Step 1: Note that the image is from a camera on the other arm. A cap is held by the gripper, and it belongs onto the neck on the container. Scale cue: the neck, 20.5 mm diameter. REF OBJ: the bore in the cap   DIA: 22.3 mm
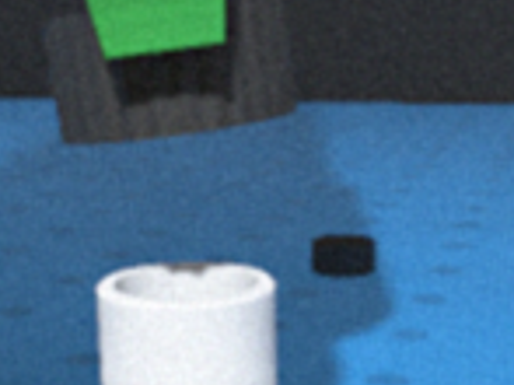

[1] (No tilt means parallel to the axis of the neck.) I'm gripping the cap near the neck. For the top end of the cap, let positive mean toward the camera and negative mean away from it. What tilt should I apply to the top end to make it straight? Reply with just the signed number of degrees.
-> 2
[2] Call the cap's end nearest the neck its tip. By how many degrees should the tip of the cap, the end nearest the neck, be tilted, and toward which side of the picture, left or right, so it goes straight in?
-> 7° to the left
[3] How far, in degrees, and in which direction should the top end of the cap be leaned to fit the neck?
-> 7° to the right
